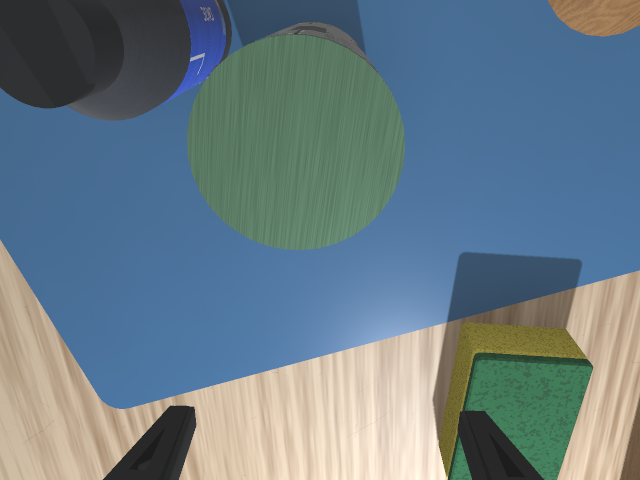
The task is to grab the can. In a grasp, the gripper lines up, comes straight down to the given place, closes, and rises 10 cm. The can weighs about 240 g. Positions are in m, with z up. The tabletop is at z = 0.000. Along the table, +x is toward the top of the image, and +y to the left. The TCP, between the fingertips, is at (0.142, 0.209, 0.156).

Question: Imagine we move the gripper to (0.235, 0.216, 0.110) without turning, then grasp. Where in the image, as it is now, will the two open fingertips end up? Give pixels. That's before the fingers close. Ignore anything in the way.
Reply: (176, 13) and (429, 14)

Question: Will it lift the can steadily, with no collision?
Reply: No.

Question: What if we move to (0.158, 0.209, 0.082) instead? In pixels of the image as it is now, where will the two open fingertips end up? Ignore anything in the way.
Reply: (239, 242) and (418, 244)

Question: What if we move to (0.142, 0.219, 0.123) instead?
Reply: (189, 340) and (402, 343)
